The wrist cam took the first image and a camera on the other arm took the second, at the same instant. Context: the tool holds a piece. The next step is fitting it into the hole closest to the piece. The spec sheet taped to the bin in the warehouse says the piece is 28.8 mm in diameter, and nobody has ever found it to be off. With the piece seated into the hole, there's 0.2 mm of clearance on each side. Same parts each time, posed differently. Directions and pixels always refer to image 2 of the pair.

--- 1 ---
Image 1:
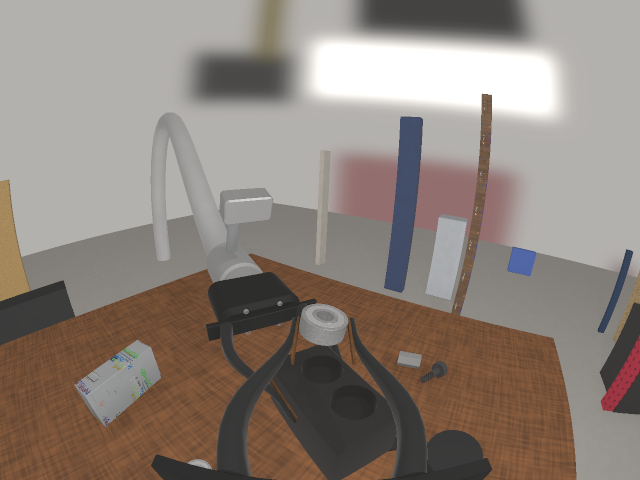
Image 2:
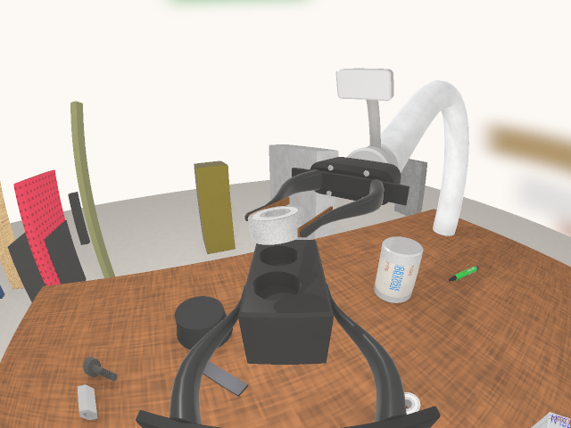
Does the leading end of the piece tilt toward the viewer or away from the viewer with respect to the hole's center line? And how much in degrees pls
6 degrees toward
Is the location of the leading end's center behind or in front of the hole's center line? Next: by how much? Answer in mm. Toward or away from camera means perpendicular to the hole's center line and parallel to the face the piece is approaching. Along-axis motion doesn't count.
0.3 mm in front
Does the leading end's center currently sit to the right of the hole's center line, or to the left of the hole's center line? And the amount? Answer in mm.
2.0 mm right
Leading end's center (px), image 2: (278, 234)
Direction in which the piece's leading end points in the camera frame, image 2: [0.15, 0.96, 0.25]

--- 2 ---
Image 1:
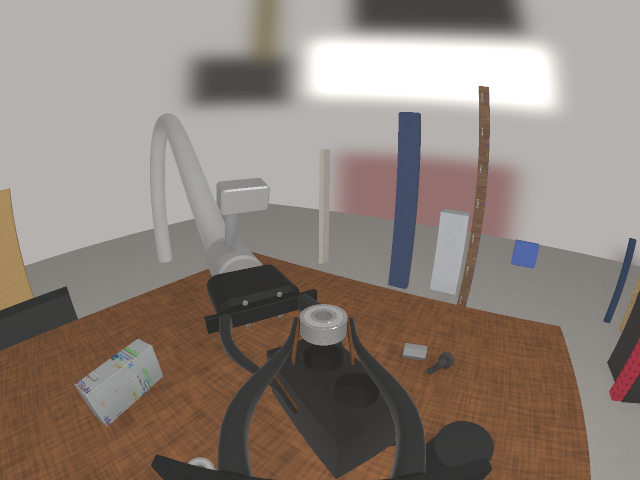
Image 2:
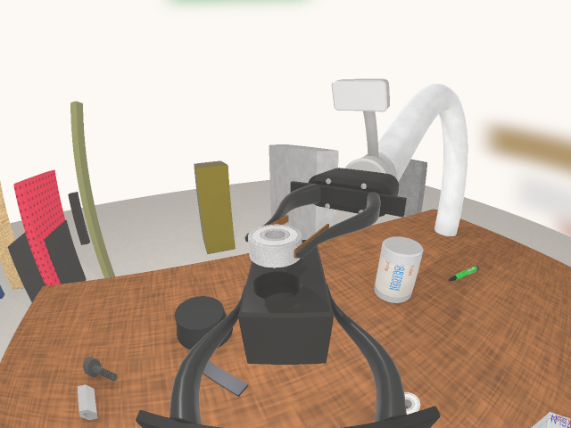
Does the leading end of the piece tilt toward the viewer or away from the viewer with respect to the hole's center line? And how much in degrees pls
0 degrees
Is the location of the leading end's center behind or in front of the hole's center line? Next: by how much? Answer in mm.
0.0 mm
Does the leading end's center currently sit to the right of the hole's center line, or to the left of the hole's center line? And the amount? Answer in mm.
0.0 mm
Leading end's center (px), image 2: (275, 253)
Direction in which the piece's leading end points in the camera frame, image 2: [0.01, 0.94, 0.34]

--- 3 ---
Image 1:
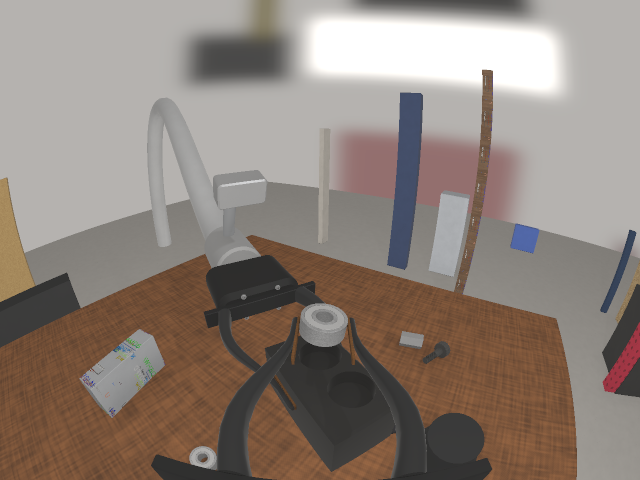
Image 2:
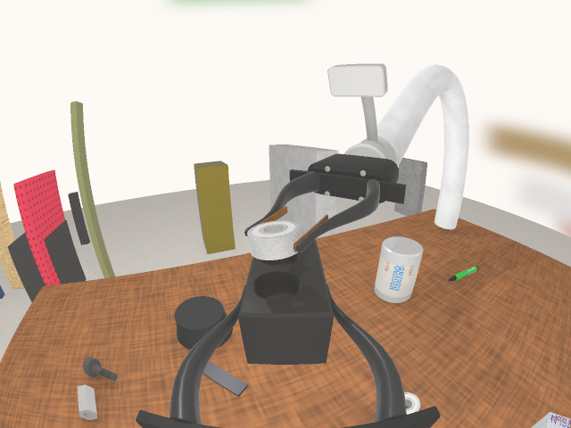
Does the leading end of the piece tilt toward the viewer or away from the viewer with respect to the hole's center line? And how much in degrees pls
4 degrees toward
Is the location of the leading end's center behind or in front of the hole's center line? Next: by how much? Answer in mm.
2.5 mm behind
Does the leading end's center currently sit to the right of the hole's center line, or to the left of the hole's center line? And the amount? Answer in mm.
0.5 mm right
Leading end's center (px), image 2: (276, 248)
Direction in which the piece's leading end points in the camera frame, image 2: [0.12, 0.95, 0.27]
